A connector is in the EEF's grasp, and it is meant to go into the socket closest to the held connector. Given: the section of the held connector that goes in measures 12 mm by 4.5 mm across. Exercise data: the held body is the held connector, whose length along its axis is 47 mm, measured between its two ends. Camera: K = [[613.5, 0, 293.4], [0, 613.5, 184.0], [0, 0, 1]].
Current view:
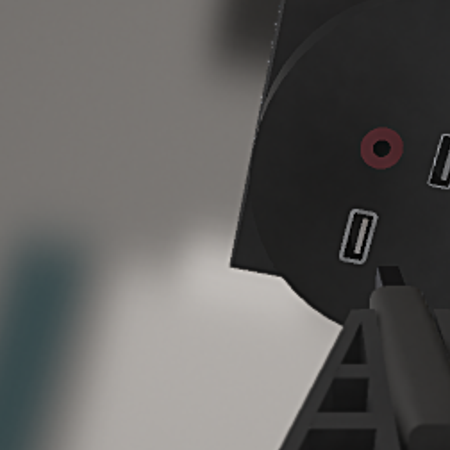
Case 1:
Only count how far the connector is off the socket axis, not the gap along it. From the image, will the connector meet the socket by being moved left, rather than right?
Yes
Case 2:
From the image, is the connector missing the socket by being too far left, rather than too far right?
No
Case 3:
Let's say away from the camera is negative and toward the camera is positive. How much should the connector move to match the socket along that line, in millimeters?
+1.2 mm
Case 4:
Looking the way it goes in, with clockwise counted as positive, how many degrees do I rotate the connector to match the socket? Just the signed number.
+12
